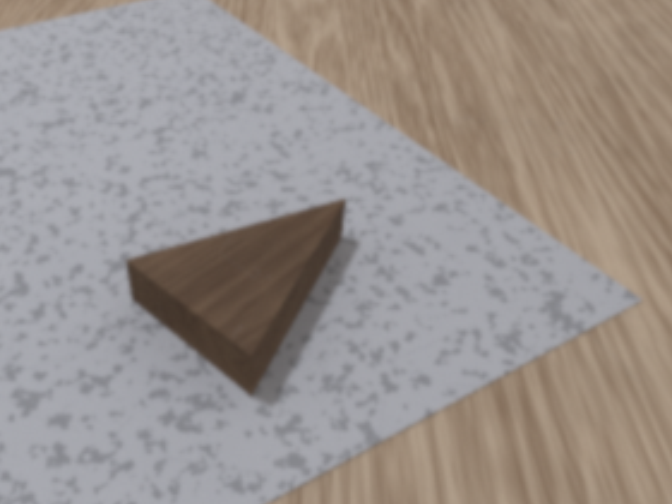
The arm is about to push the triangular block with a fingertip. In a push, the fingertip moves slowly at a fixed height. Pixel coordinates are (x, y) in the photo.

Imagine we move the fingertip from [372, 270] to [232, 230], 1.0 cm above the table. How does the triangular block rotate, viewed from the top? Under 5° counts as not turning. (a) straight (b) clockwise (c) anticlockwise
c
